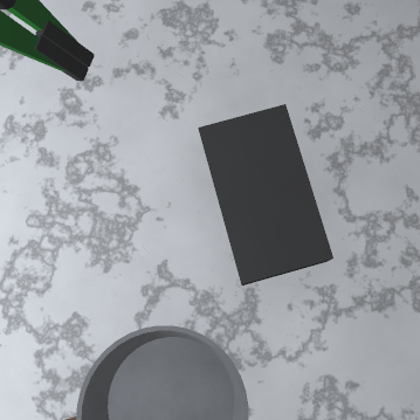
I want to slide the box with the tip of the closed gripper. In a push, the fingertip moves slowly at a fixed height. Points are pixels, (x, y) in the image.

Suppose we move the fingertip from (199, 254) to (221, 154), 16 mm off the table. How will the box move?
It slides, and turns clockwise by about 15° (seen from above).
